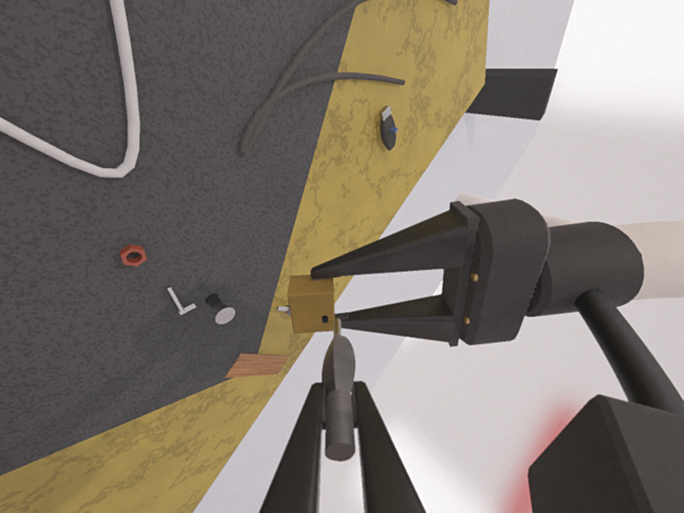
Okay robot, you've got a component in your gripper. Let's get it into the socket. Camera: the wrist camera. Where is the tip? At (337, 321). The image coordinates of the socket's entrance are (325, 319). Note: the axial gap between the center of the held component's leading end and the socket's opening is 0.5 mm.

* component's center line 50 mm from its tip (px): (338, 394)
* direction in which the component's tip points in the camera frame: [-0.03, -0.41, 0.91]
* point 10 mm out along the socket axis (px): (325, 332)
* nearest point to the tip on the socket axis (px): (325, 319)
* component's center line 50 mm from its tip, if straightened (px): (343, 404)
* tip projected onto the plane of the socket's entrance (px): (337, 320)

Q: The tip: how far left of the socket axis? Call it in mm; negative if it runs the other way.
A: -7.5

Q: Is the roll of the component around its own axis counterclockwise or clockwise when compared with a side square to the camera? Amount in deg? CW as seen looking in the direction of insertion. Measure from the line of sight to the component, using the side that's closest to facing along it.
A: Unclear from this view: somewhere between 43° clockwise and 10° clockwise. A closer look or another angle would help.

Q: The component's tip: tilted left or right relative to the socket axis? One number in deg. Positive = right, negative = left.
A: 2

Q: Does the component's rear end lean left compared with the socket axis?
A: yes

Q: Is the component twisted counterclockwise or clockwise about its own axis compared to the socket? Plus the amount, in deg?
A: Hard to tell from this view: somewhere between 33° clockwise and 0°. I'd look again from closer, or from another side.

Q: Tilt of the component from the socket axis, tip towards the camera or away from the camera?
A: away

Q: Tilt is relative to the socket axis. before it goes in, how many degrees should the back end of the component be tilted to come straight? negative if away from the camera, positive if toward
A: -9°

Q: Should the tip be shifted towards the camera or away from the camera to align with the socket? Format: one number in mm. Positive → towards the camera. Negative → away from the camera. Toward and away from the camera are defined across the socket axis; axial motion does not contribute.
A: 1.7

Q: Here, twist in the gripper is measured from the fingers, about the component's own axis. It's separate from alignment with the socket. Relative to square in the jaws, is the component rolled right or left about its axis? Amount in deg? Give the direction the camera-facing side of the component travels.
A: Can't tell exactly from this view: somewhere between 15° right and 48° right. I'd look again from closer, or from another side.
